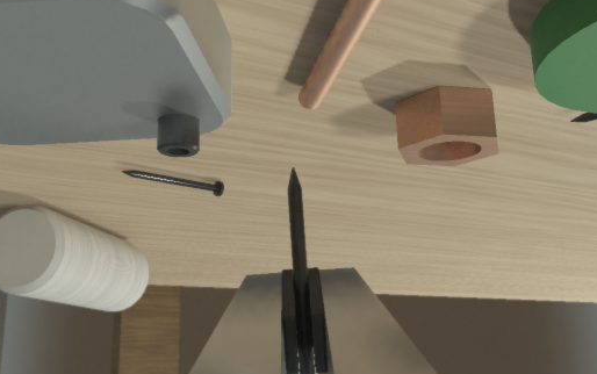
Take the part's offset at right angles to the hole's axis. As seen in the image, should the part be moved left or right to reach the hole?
Left
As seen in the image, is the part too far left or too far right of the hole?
Too far right
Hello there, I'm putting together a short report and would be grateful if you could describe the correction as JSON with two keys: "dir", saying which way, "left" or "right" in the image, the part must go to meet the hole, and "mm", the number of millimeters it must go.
{"dir": "left", "mm": 17}
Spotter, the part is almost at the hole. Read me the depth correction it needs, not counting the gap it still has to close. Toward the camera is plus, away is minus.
-16 mm
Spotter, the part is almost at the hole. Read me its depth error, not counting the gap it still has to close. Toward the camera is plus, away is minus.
+16 mm
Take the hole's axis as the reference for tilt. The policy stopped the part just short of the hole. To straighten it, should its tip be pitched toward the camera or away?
Its tip should be pitched away from the camera.
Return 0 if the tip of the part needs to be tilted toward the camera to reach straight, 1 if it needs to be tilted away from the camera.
1
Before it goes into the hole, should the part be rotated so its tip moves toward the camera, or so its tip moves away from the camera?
It should be rotated so its tip moves away from the camera.
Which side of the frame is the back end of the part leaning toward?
Right
